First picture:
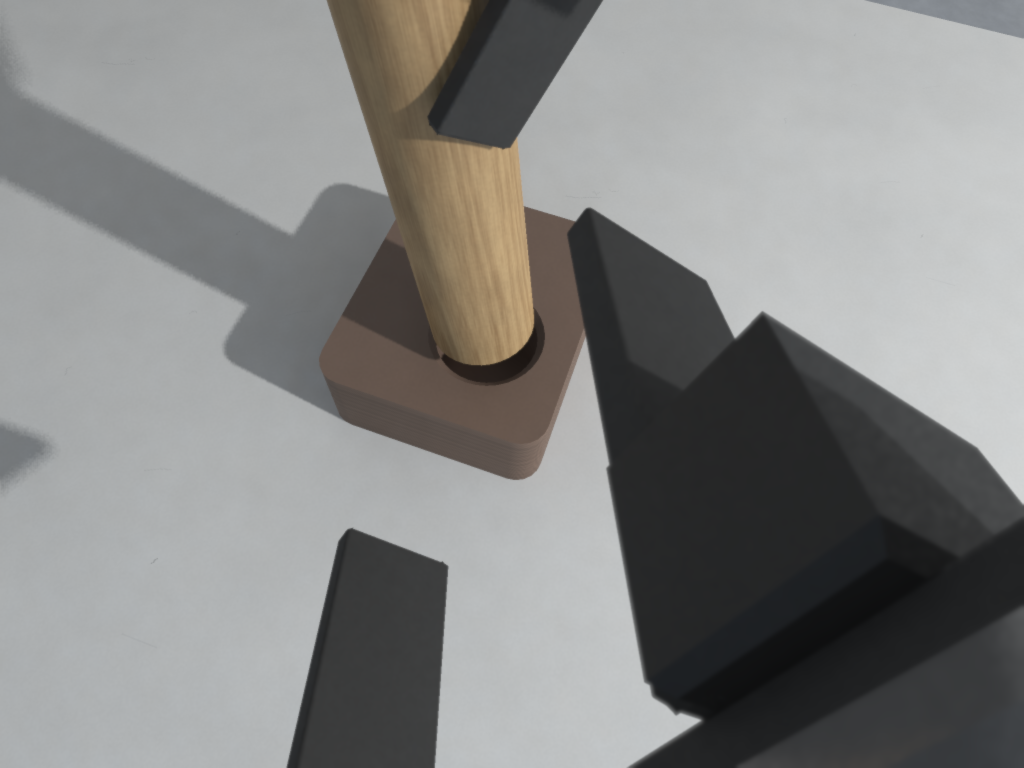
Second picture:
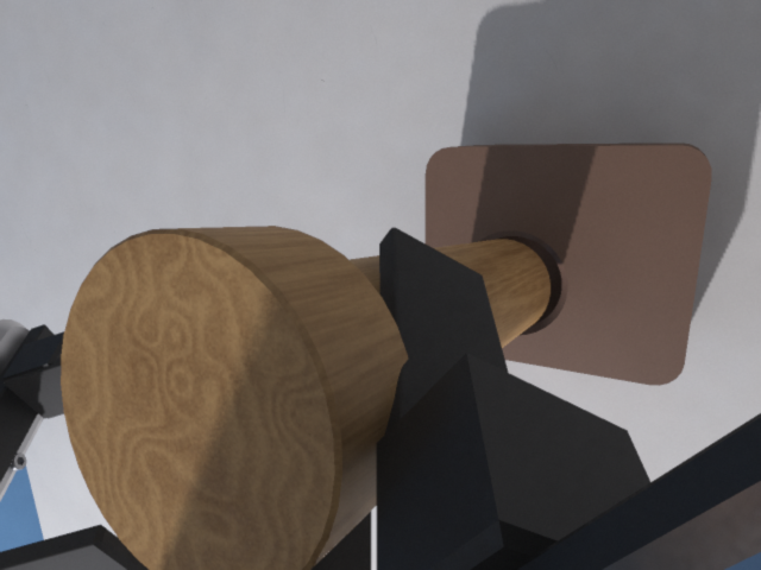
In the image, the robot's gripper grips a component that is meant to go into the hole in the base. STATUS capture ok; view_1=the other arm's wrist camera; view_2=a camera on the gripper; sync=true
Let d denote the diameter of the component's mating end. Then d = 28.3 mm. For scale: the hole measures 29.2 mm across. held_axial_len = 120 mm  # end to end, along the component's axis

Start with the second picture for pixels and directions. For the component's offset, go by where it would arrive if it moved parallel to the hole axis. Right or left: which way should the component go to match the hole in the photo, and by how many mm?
Right, 1.0 mm
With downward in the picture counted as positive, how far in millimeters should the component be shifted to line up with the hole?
+0.9 mm
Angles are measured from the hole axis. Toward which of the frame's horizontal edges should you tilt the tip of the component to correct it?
Toward the top edge
